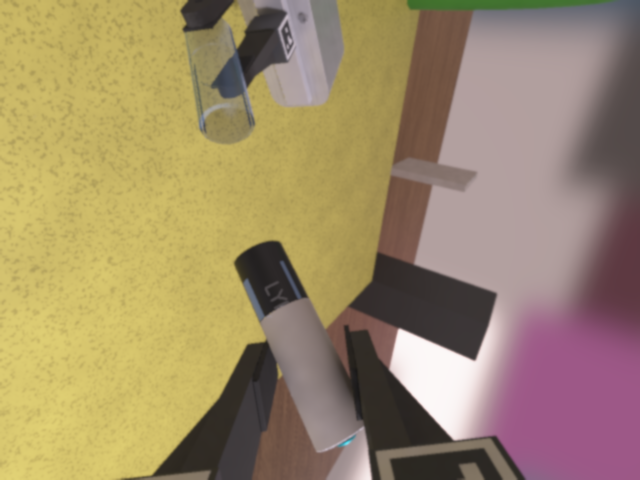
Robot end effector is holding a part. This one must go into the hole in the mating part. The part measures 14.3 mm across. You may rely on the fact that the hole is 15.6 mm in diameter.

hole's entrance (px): (227, 126)
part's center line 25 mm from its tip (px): (297, 336)
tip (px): (257, 253)
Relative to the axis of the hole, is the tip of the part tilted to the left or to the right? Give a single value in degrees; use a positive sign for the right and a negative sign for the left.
-12
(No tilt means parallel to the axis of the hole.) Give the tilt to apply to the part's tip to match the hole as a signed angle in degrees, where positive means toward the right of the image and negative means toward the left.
+12°
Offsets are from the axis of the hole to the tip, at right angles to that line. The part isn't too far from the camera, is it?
Yes, it is.
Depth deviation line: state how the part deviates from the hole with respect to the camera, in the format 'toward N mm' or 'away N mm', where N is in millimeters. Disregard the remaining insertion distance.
away 1.9 mm
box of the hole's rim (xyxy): [203, 107, 251, 142]
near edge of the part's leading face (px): (256, 243)
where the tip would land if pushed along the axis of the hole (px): (231, 129)
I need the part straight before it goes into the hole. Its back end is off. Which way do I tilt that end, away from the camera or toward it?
Toward the camera.
